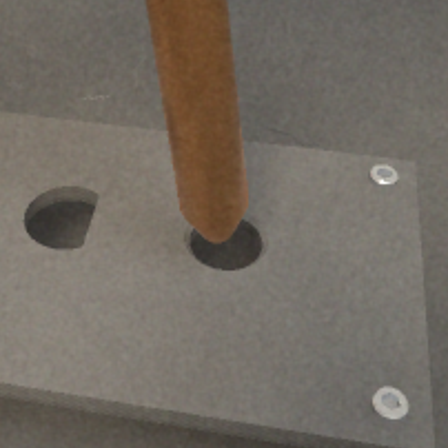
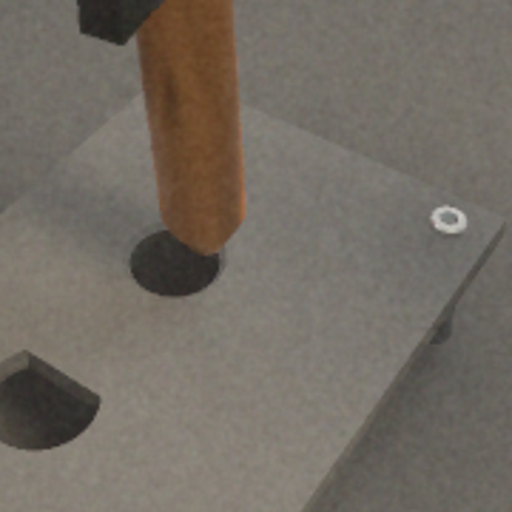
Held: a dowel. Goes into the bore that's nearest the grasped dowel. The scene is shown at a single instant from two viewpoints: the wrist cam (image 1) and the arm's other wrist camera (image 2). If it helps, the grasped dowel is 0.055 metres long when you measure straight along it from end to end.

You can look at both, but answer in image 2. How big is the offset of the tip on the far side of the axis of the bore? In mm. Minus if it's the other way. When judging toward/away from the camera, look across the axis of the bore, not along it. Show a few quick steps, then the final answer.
Image 2: tip at (206, 239), bore at (174, 257)
Image 1: tip at (217, 231), bore at (226, 238)
Let g be the gap along the axis, d the offset away from image 2's camera, and s the offset to the right in image 2
s ≈ 3.9 mm
In image 2 it looks 1.9 mm out along the axis: 0.68 g + 0.73 d - 0.01 s = 1.9
In image 1 it looks -1.3 mm across the axis (right is positive): 0.84 d + 0.54 s = -1.3
Solving: g = 7.2 mm, d = -4.1 mm
So: -4.1
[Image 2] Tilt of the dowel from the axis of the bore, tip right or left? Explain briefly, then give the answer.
Tip at (206, 239)
30 mm back along its center line: (188, 61)
If it were straight, that would be at (202, 37)
The difference has a component of 15.6 px left
At about 9.72 px/mm, that's 15.6 / 9.72 = 1.6 mm
Its top leans asin(1.6 / 30) = 3° that way, so its tip points right
So: Right
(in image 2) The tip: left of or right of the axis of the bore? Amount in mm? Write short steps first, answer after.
Tip at (206, 239), bore at (174, 257)
Gap along the axis ≈ 7.3 mm
Pushed straight in, it lands at (207, 281)
Its miss has a component of 31.8 px right
Scale that way ≈ 8.07 px/mm
Offset = 31.8 / 8.07 = 3.9 mm
So: Right, 3.9 mm
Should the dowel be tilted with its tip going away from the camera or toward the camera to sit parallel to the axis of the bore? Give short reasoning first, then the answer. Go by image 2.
Tip at (206, 239)
30 mm back along its center line: (188, 61)
If it were straight, that would be at (202, 37)
The difference has a component of 21.4 px toward the camera
At about 5.89 px/mm, that's 21.4 / 5.89 = 3.6 mm
Its top leans asin(3.6 / 30) = 7° that way, so its tip points away from the camera
So: Toward
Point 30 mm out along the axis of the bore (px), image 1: (235, 86)
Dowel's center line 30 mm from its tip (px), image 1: (195, 69)
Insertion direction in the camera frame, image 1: [0.00, 0.82, 0.57]
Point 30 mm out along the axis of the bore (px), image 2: (166, 69)
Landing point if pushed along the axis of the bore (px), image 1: (216, 264)
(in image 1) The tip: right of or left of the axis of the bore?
Left
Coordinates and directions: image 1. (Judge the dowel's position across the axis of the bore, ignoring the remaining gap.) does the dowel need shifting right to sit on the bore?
yes
